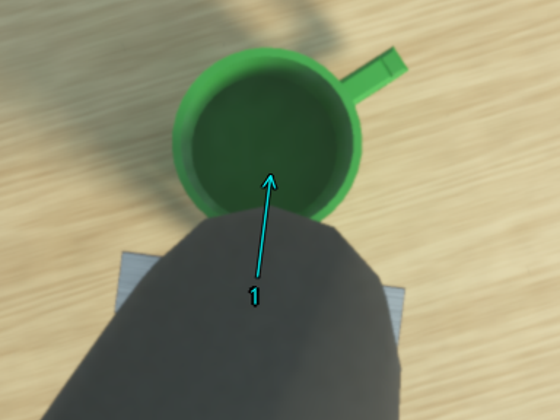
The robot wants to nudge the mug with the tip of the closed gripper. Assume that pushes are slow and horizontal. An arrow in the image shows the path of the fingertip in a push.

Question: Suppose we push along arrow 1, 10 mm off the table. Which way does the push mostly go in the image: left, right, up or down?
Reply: up

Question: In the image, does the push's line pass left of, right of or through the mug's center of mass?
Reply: Through it

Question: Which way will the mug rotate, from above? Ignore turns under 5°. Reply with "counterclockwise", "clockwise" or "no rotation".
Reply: no rotation
